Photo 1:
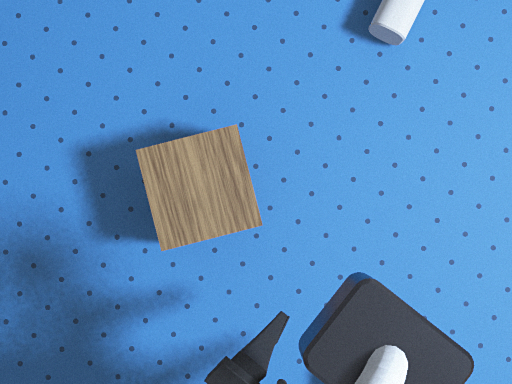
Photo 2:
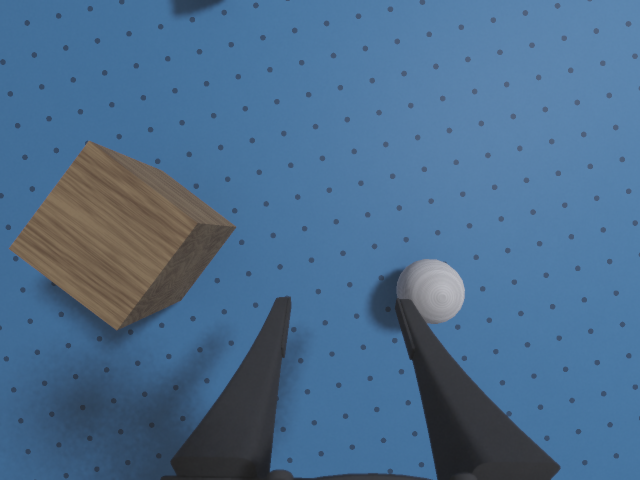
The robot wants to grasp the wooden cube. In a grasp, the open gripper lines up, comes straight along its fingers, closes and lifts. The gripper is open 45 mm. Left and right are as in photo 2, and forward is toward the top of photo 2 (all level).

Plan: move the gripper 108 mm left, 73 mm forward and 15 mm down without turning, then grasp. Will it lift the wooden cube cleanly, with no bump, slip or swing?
No

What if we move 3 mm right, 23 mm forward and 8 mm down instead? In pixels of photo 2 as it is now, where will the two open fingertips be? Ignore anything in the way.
(298, 247) and (396, 248)

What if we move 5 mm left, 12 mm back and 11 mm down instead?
(283, 321) and (378, 322)
